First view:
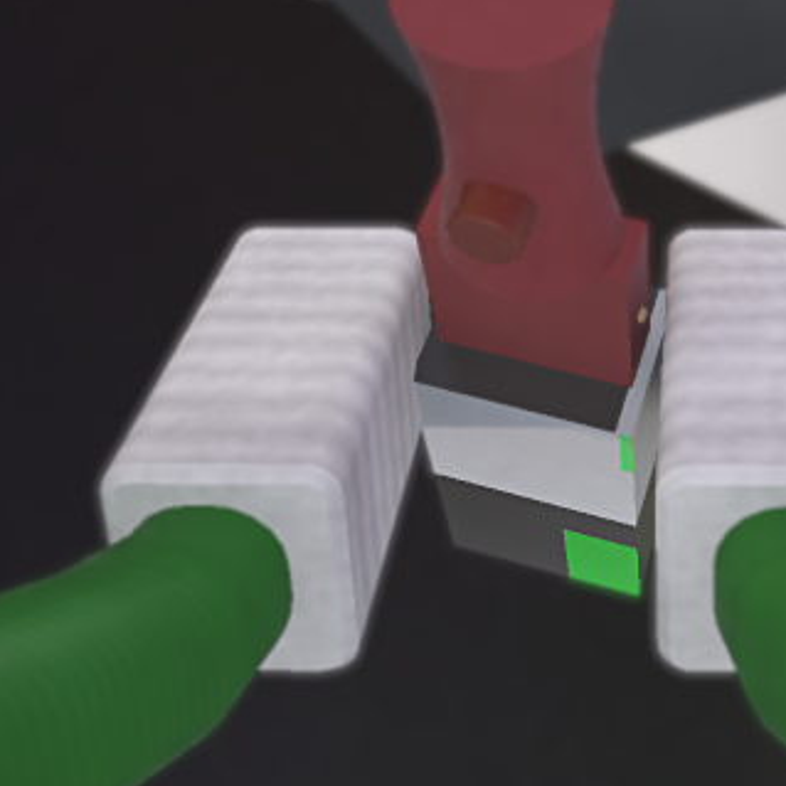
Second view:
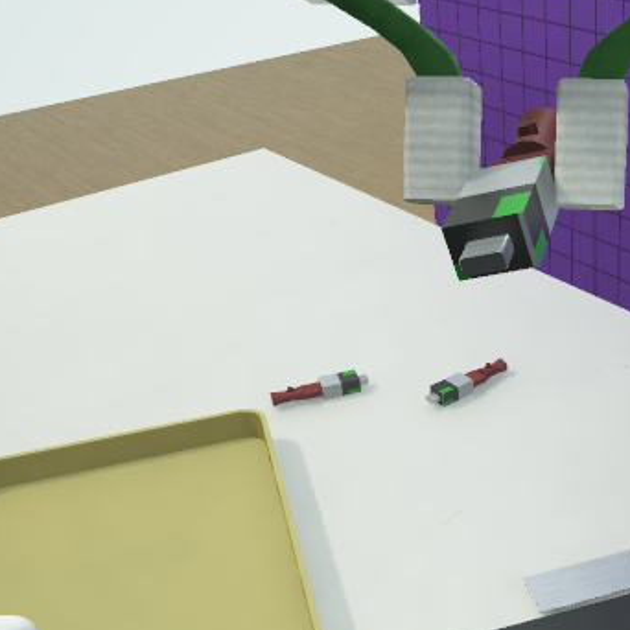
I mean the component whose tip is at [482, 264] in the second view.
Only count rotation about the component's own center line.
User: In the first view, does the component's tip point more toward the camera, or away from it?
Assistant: away

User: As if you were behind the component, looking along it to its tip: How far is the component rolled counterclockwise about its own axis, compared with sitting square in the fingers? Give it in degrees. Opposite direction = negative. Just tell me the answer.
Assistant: -14

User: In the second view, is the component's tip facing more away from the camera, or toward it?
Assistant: toward

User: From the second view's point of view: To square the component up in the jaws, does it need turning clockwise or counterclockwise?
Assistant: clockwise

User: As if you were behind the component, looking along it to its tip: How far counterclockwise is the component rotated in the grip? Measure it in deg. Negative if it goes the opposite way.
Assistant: -14
